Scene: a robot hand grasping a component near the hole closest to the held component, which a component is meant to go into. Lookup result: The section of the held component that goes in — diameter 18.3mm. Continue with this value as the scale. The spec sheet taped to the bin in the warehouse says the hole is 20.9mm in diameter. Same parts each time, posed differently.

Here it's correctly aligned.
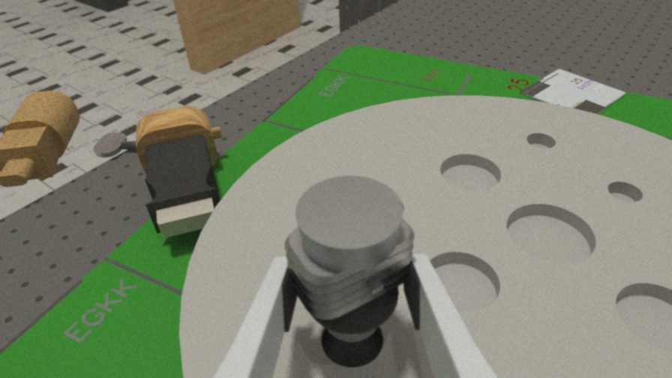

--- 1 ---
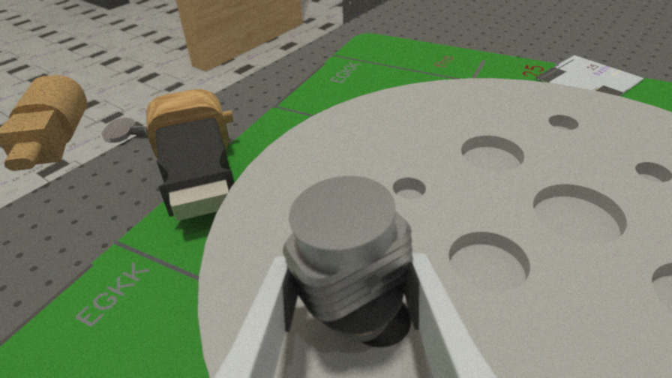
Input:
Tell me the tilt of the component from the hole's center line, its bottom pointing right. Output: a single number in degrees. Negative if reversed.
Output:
+5.9

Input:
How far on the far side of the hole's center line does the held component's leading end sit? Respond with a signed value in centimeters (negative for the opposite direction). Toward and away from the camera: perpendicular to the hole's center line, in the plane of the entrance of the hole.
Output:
-0.1

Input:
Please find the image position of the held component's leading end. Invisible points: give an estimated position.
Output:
[361, 318]

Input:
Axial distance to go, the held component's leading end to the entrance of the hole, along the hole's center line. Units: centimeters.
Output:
0.1 cm

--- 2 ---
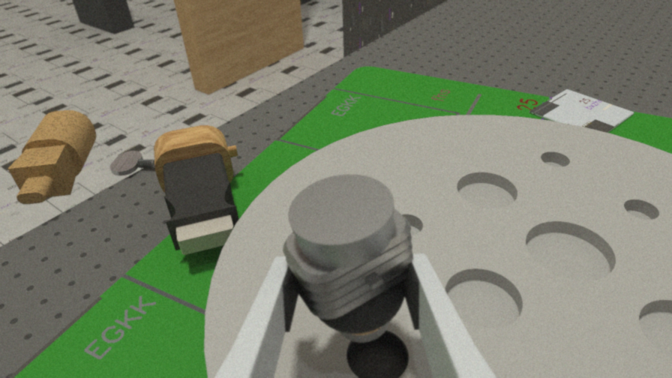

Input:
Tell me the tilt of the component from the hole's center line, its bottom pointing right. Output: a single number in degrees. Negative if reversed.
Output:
+6.9

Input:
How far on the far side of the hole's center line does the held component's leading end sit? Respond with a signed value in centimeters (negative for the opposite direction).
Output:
+0.2

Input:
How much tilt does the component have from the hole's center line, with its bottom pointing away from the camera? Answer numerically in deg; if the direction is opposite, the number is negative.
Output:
+0.8

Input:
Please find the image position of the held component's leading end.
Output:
[362, 319]

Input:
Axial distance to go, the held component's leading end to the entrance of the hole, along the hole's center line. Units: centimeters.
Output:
1.7 cm

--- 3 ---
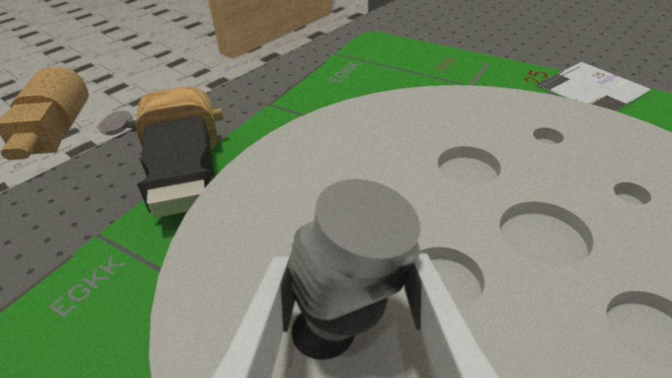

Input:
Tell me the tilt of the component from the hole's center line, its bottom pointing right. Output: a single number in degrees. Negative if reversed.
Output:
-13.5

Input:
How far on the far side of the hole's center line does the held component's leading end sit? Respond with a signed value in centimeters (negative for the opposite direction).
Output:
+0.1

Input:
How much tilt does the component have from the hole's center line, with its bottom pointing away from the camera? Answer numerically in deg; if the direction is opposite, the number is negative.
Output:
+2.7

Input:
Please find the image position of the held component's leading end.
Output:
[332, 316]

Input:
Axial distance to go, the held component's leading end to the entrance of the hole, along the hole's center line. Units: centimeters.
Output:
0.5 cm

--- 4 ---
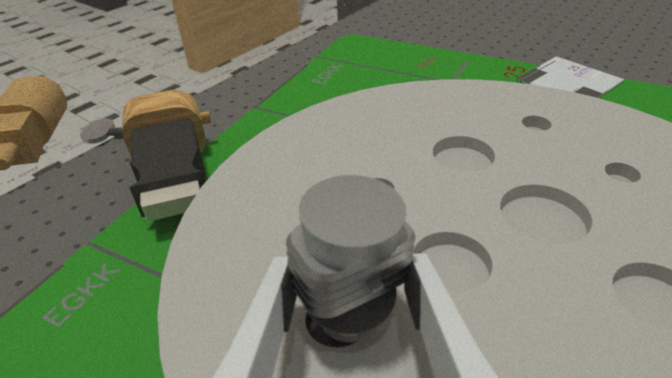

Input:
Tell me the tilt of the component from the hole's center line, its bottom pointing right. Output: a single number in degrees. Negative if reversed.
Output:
-2.6

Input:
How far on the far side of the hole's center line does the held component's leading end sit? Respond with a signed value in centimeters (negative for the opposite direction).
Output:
-0.1

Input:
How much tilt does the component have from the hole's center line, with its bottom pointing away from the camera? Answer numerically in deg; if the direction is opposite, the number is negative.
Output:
-0.4

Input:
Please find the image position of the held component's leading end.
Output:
[347, 319]

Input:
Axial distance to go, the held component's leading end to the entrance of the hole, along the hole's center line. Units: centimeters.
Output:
0.1 cm

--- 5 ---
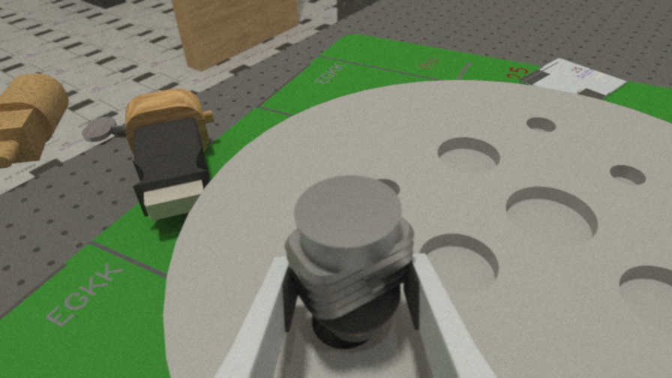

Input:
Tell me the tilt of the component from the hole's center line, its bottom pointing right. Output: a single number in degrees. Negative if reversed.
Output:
+2.3

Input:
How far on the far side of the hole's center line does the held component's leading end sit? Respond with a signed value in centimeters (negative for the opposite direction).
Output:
0.0

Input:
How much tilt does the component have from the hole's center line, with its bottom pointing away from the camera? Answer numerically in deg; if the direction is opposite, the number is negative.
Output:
-0.4

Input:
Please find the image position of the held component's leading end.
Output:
[355, 318]

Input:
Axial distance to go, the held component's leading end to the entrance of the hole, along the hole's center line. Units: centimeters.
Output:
0.1 cm

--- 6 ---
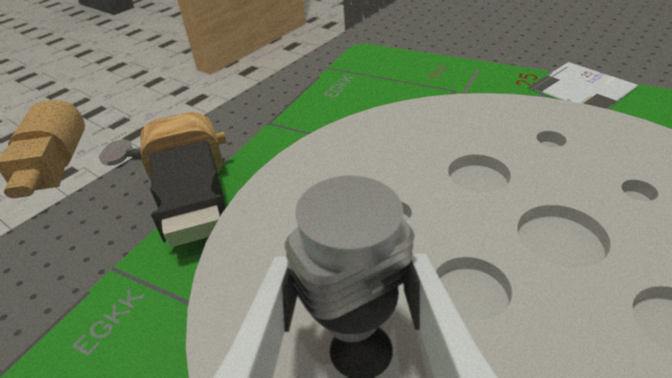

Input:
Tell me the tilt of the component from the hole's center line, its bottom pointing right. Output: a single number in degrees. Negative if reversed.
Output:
-1.8

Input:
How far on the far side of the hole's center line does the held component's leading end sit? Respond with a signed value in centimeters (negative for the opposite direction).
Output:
+0.4

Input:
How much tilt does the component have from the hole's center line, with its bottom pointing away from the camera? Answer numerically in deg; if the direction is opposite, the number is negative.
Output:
-0.5

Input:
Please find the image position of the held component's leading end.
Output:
[351, 318]

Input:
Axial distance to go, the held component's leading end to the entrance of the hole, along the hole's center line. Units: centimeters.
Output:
1.2 cm

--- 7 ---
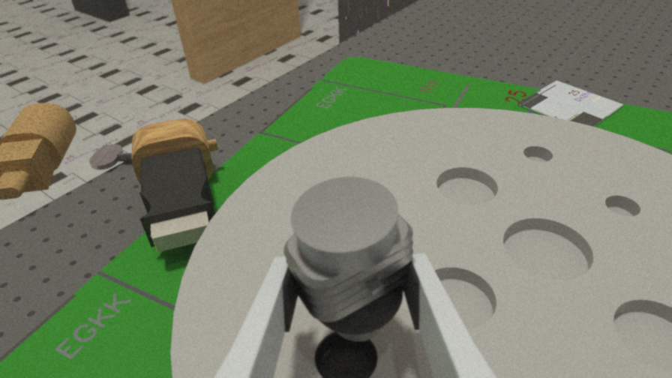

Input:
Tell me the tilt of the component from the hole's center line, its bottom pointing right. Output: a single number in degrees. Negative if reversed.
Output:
+4.6

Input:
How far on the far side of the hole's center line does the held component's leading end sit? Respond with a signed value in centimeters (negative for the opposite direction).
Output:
+0.6

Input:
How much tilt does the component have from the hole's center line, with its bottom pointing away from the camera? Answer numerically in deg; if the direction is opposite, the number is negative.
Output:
+2.1

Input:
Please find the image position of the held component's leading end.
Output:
[359, 317]

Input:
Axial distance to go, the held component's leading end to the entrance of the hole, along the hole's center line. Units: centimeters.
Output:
1.4 cm
